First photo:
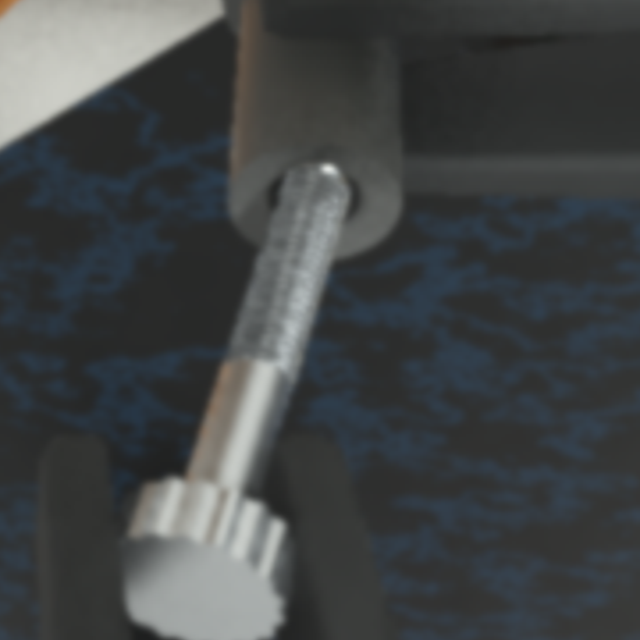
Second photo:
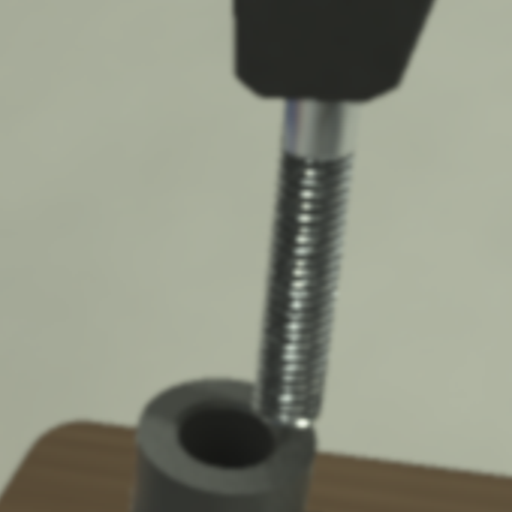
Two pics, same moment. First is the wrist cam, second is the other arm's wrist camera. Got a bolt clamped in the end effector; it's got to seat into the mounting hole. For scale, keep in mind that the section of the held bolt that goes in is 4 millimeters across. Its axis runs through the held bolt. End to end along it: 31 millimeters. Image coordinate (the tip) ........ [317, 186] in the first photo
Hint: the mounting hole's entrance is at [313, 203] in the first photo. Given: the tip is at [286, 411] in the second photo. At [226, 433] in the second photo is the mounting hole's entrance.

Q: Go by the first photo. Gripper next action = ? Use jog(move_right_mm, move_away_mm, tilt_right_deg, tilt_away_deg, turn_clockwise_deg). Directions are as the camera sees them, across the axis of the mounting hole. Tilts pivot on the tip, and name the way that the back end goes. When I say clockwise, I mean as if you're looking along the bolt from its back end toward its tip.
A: jog(-0.2, 3.2, 11, 1, 0)
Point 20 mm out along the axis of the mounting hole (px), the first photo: [305, 459]
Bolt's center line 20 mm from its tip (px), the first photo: [238, 436]
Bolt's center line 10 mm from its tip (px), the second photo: [305, 251]
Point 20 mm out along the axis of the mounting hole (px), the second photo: [266, 132]
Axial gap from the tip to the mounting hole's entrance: 2 mm
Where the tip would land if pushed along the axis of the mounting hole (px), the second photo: [282, 434]
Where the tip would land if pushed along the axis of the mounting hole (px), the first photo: [318, 166]
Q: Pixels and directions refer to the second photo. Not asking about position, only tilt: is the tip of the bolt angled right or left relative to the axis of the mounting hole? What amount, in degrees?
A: 2 degrees right
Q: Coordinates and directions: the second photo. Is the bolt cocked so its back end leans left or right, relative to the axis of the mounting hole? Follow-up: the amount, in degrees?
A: 2 degrees left
